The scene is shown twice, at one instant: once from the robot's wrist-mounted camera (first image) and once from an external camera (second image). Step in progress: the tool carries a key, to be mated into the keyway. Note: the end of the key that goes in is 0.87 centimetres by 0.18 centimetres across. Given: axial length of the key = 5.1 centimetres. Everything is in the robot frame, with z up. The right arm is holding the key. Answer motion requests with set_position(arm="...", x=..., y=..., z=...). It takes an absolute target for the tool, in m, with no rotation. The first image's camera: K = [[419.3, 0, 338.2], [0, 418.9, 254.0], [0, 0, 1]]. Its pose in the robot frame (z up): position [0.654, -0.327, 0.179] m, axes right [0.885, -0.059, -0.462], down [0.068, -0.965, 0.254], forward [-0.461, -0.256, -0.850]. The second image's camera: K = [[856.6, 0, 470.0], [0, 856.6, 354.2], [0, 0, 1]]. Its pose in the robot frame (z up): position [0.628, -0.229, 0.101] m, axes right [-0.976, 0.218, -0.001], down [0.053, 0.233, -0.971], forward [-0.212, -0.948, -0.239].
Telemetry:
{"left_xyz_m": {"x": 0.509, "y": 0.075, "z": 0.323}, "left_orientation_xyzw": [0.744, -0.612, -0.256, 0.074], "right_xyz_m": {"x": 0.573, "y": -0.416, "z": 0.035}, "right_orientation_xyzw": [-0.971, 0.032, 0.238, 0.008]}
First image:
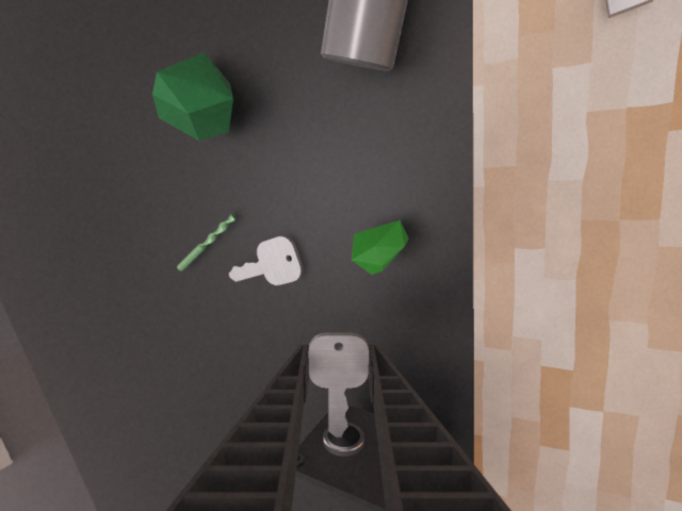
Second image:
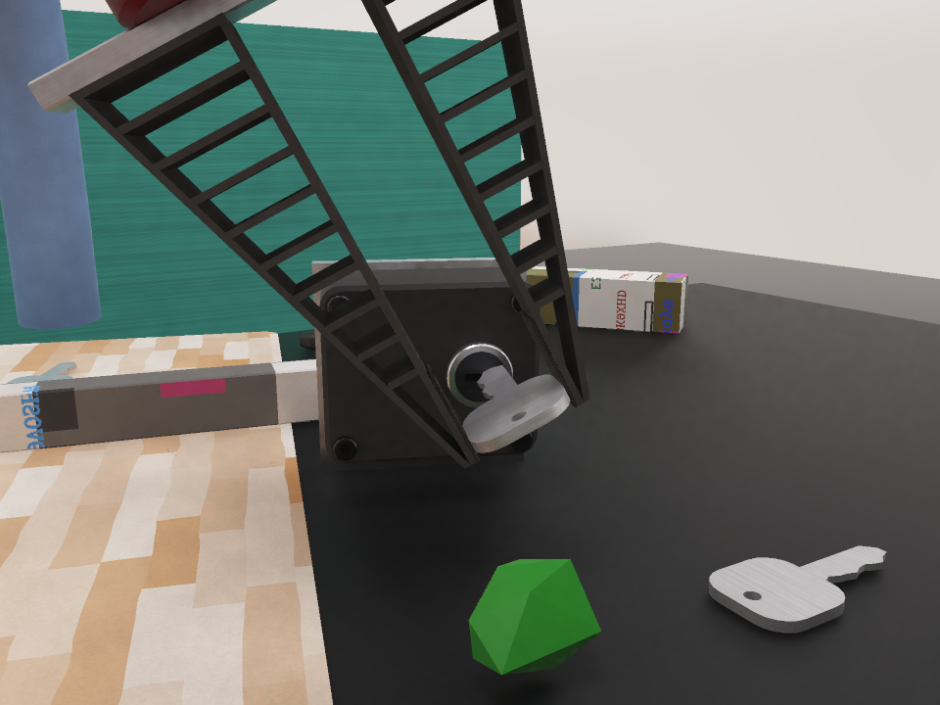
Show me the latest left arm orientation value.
[0.744, -0.612, -0.256, 0.074]

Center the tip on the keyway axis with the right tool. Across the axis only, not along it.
set_position(arm="right", x=0.575, y=-0.416, z=0.034)
